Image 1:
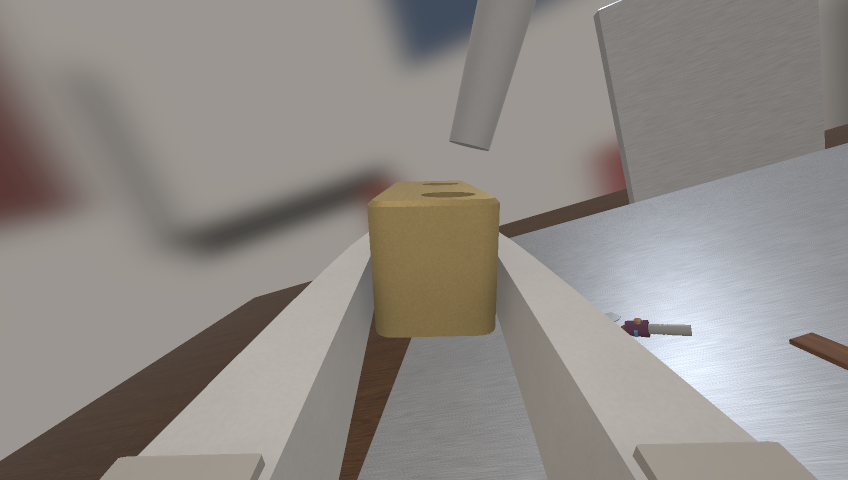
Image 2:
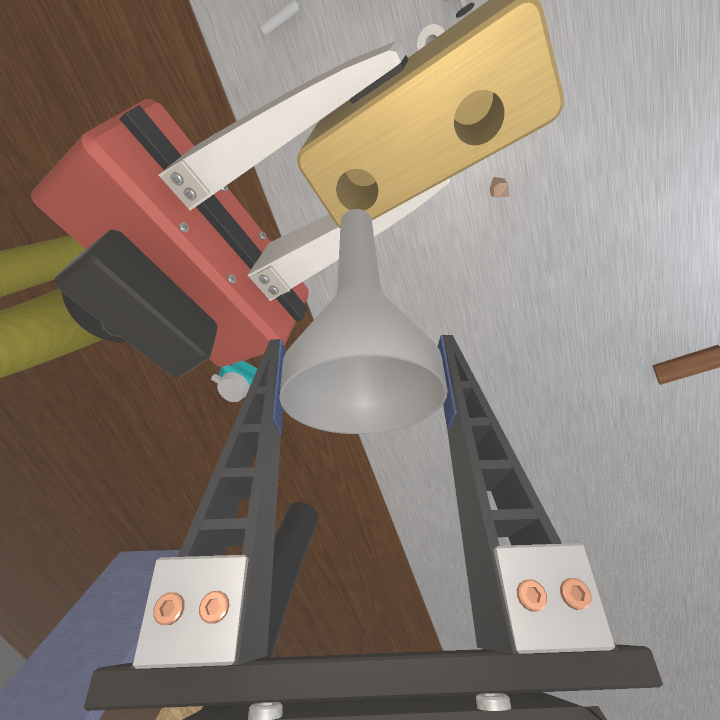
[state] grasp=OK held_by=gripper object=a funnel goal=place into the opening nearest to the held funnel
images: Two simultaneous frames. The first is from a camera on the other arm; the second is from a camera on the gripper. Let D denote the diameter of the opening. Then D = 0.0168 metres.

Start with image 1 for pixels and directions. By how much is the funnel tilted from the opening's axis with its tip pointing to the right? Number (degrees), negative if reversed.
-14
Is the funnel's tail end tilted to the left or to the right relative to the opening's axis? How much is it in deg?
Right, 14°
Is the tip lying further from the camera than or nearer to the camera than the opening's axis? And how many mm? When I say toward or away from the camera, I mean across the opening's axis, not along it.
Nearer, 1.9 mm
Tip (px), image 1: [468, 145]
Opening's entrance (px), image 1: [447, 194]
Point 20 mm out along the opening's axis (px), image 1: [447, 125]
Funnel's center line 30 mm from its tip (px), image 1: [498, 30]
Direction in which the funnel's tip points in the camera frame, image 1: [-0.23, 0.94, 0.26]
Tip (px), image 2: [356, 222]
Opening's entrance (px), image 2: [357, 190]
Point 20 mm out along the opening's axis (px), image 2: [351, 212]
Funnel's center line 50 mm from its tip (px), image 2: [360, 325]
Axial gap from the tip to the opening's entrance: 14.0 mm
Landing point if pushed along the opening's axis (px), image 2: [359, 207]
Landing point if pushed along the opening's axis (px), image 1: [468, 194]
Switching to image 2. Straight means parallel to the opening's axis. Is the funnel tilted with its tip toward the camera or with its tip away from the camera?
It's tilted 11° with its tip toward the camera.
